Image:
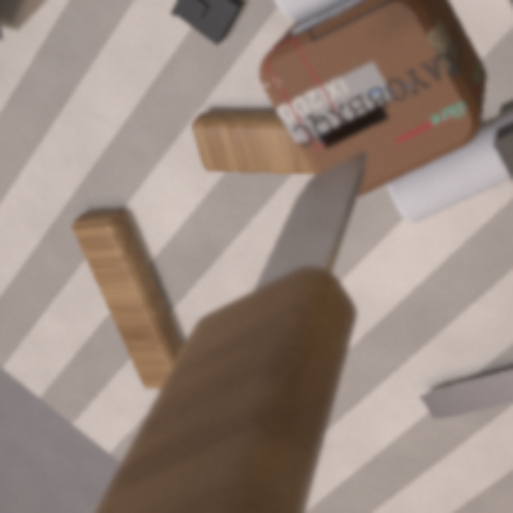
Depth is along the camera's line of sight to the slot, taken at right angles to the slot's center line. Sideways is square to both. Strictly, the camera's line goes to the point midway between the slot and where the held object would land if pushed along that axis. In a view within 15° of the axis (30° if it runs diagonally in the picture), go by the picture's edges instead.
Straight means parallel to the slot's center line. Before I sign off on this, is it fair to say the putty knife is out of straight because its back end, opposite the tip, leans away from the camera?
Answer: Yes
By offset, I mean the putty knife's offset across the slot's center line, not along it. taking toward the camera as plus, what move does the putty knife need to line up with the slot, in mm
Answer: -3.2 mm
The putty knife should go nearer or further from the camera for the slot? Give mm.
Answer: Further, 3.2 mm.
